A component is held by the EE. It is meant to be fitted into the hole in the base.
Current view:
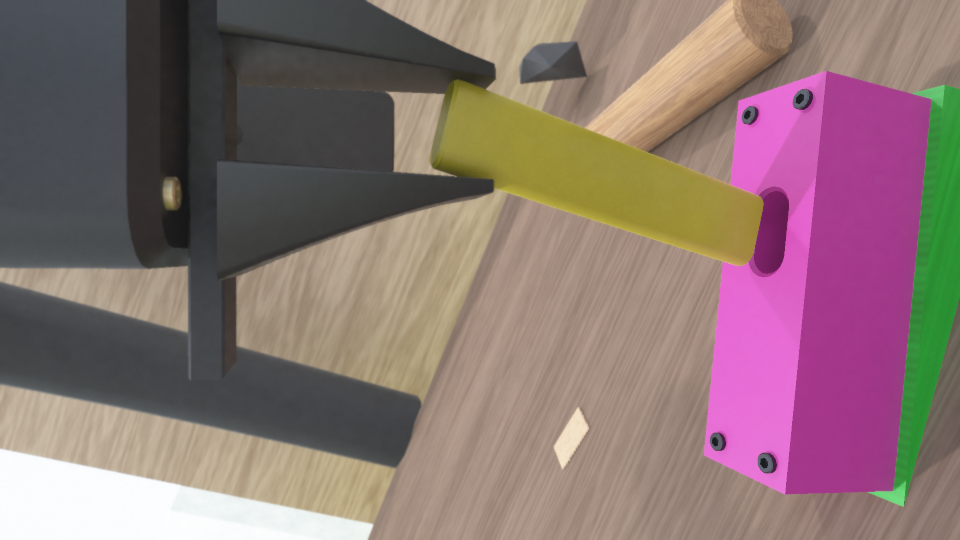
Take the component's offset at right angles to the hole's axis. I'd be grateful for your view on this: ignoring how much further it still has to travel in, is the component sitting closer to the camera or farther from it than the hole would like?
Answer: farther

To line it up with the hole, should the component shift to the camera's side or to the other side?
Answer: the camera's side

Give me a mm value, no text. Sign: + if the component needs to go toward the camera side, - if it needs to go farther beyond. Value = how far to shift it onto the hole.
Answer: 4.1

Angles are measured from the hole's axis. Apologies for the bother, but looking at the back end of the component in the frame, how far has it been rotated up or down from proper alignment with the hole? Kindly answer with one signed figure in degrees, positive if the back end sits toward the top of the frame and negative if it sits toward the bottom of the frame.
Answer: +8°

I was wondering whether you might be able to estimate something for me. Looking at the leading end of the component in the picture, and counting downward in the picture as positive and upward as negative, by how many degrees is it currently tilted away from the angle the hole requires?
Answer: +8°

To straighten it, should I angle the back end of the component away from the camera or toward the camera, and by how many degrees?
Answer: Away from the camera, 3 degrees
